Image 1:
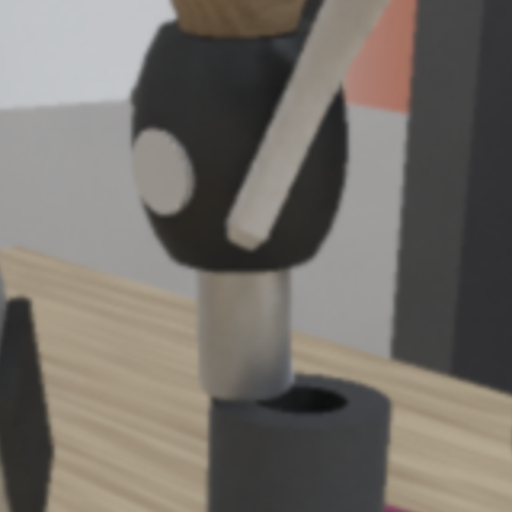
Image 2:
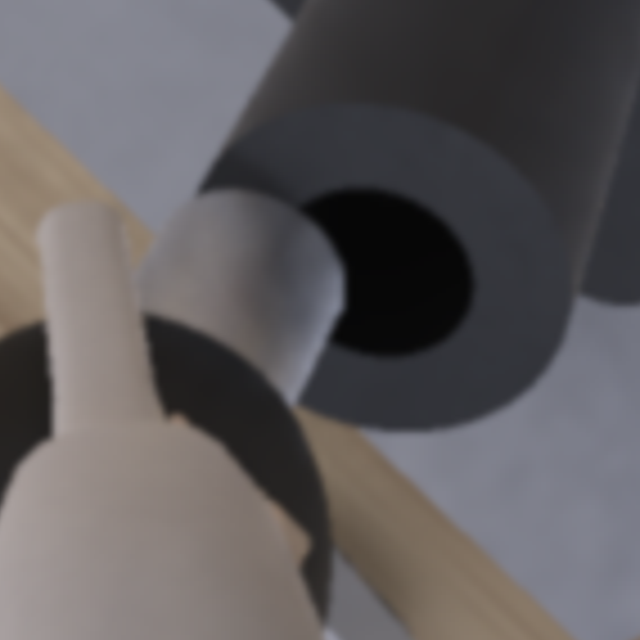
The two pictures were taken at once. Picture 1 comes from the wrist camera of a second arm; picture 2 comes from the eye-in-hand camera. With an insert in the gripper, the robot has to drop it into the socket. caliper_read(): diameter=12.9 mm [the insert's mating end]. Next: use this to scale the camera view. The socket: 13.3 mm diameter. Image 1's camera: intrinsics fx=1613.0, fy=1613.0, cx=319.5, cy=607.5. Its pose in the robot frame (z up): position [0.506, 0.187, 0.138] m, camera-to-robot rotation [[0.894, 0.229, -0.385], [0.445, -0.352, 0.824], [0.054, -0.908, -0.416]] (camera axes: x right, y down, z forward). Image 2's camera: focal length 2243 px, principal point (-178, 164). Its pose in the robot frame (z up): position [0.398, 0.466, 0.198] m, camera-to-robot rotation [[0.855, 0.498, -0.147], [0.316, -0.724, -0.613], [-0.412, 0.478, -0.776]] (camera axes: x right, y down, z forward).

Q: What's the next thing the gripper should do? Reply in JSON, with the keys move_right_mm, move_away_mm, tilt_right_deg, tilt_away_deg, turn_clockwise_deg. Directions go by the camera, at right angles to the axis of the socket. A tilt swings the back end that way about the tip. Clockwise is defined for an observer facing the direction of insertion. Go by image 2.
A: {"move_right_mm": 7.4, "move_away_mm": -2.4, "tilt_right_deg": 1, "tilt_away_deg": -5, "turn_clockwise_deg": 0}
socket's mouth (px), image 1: (300, 399)
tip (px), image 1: (245, 384)
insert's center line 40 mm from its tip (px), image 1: (239, 87)
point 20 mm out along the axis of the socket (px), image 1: (308, 255)
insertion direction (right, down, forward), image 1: [-0.05, 0.91, 0.42]
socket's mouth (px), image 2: (372, 274)
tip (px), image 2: (251, 266)
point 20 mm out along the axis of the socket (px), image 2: (297, 447)
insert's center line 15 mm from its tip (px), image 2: (176, 403)
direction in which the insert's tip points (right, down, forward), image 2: [0.45, -0.54, 0.71]
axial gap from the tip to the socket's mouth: 1.6 mm
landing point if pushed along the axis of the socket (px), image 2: (257, 254)
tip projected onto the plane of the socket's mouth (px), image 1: (245, 396)
